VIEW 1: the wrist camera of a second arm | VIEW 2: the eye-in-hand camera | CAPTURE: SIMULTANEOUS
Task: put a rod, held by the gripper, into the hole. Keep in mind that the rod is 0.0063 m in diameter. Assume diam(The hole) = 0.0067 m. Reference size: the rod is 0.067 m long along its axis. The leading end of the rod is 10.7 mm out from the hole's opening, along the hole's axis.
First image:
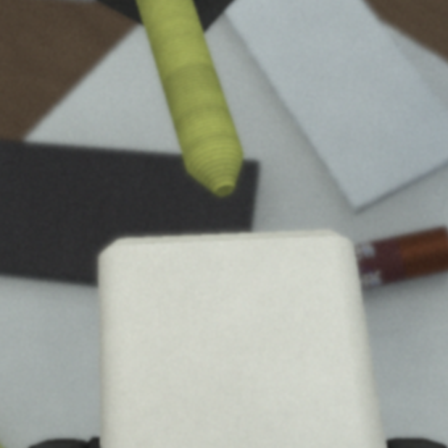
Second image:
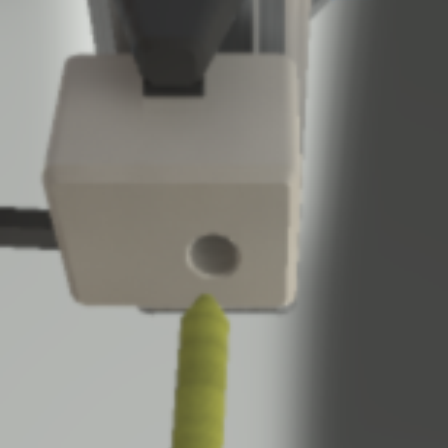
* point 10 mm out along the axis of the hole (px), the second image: (211, 309)
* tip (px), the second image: (206, 298)
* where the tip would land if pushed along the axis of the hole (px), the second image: (208, 242)
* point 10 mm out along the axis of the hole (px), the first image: (201, 195)
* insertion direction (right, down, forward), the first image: [0.02, 0.80, -0.61]
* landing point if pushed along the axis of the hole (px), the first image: (233, 286)
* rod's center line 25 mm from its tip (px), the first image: (168, 13)
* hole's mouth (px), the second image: (213, 257)
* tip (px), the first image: (224, 190)

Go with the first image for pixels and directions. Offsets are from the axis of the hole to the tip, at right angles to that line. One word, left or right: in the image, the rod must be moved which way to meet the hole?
left

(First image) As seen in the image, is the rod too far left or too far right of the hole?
Too far right
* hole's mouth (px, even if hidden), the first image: (207, 285)

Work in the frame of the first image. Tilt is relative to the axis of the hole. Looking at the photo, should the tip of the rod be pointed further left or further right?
It should be pointed further left.

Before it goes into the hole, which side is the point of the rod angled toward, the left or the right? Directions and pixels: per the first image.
It's angled toward the right.

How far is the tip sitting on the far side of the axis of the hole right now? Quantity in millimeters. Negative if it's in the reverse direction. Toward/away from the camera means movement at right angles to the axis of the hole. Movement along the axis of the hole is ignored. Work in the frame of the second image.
-2

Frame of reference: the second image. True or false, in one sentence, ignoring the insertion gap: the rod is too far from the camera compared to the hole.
False, it is not too far from the camera.
